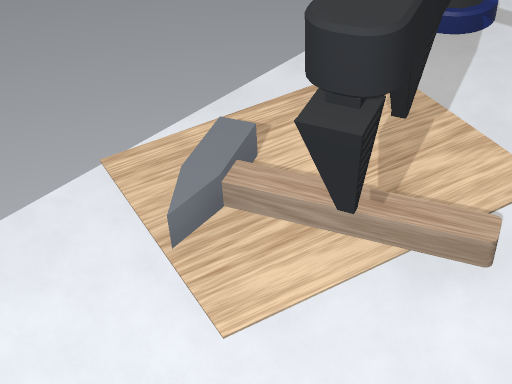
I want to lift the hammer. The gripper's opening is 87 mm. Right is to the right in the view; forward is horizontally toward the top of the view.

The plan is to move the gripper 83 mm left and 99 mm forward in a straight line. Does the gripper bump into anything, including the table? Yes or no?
No
